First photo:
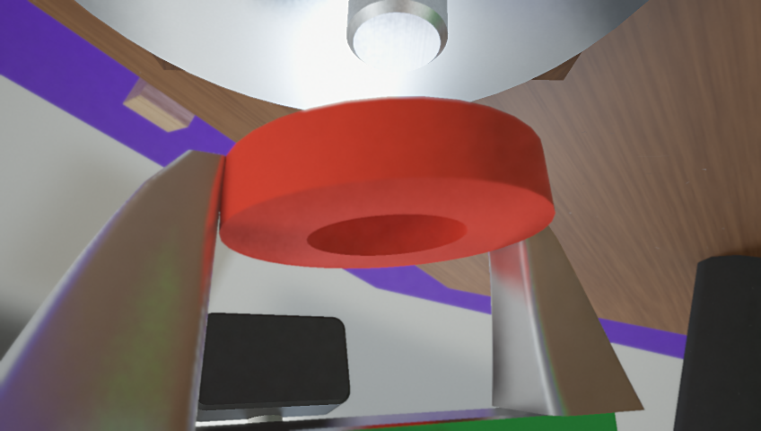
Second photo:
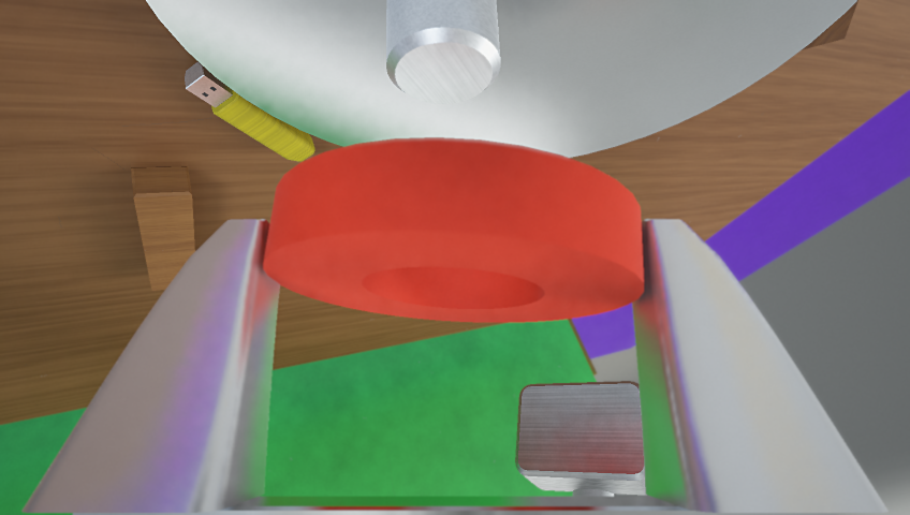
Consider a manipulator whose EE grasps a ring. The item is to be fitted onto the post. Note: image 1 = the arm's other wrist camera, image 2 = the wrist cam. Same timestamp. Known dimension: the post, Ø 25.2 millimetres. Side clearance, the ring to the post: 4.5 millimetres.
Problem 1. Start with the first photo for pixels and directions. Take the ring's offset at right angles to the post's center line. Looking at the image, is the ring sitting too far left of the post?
Yes
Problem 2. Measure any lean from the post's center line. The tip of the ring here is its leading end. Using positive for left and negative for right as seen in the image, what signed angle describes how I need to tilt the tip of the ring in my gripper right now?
-5°
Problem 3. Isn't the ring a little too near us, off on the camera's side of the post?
No
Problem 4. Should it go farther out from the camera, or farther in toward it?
Farther in toward the camera, 1.1 mm.
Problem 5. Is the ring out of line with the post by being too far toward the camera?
No
